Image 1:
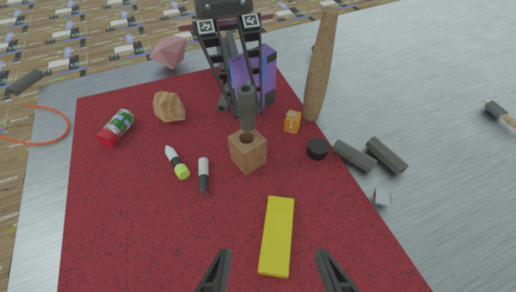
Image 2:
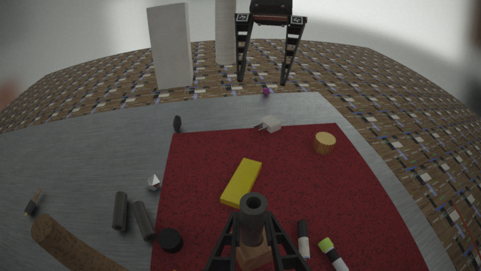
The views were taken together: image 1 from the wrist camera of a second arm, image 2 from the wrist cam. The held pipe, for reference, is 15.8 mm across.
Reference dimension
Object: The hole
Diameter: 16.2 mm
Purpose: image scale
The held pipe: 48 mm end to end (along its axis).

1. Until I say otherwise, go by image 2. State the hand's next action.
Shift the held pipe 2.3 mm right and 5.1 mm away from the camera. Then push it straight in.
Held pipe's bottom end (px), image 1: [248, 125]
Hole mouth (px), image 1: [246, 137]
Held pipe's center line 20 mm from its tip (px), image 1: [247, 111]
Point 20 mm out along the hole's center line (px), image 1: [245, 124]
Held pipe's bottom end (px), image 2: [250, 237]
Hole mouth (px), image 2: [253, 238]
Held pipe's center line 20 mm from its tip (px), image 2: [251, 225]
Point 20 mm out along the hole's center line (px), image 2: [255, 227]
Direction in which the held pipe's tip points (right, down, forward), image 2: [0.01, 0.80, 0.60]
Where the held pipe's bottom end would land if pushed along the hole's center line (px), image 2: [250, 243]
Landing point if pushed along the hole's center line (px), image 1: [248, 134]

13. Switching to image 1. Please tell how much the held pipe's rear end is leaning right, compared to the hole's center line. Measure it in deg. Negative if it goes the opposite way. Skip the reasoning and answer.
0
